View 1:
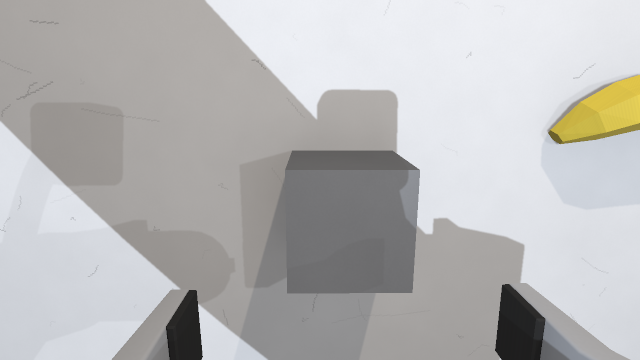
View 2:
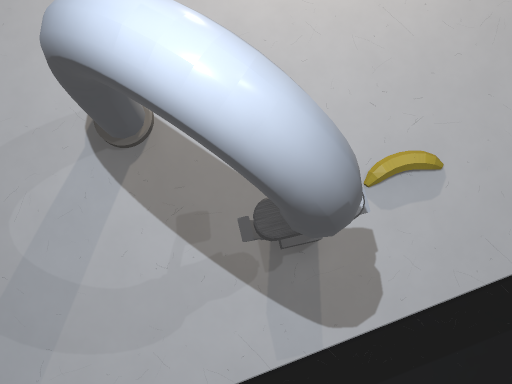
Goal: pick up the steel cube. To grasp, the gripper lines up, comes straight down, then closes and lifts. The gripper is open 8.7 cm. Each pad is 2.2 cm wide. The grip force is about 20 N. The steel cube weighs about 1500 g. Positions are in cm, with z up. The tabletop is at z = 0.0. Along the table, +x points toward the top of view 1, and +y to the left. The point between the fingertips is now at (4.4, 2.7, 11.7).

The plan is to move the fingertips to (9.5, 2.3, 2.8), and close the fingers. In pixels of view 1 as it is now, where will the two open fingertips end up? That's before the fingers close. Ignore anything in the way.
(253, 124) and (429, 122)

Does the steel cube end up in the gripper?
No

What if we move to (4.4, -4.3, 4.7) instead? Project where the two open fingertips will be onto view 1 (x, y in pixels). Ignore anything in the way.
(391, 234) and (572, 231)

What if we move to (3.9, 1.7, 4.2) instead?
(266, 242) and (443, 239)

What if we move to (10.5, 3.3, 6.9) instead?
(211, 105) and (439, 103)

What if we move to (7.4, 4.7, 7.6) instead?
(173, 189) and (403, 185)

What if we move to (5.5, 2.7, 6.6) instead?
(234, 227) and (441, 224)
